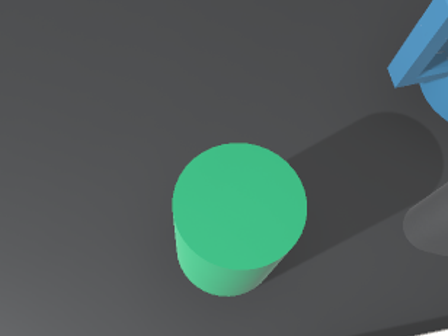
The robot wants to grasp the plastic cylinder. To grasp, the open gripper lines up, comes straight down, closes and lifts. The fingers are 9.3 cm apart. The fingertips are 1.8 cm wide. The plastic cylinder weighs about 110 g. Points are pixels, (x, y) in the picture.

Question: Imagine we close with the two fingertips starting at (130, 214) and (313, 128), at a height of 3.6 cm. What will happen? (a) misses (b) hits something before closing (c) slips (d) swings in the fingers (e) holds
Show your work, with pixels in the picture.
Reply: Way in: clear.
The fingers overlap it by 2.7 cm from their tips.
They meet a corner or a slope.
That's too steep for friction to hold.
Answer: c
